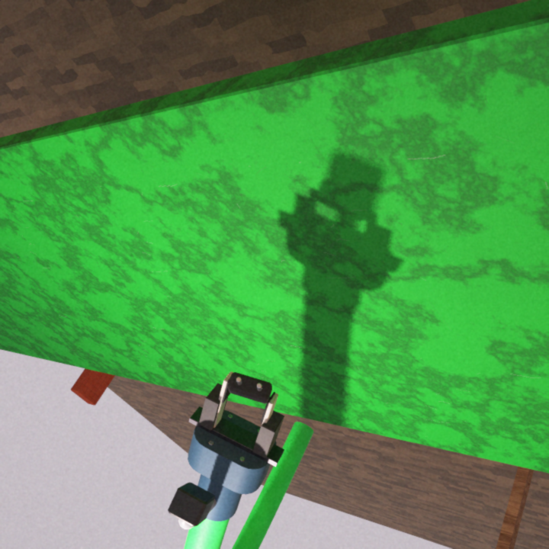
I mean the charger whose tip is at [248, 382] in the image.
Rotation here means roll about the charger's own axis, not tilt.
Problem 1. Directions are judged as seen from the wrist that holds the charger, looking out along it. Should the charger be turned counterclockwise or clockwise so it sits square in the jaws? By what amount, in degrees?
Counterclockwise, 9 degrees
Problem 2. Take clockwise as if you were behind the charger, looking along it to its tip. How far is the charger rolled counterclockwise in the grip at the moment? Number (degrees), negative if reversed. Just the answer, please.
-9
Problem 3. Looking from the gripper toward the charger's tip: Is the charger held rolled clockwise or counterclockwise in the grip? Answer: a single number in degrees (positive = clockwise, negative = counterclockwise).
9
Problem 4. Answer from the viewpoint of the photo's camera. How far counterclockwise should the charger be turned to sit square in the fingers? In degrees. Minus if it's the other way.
-9
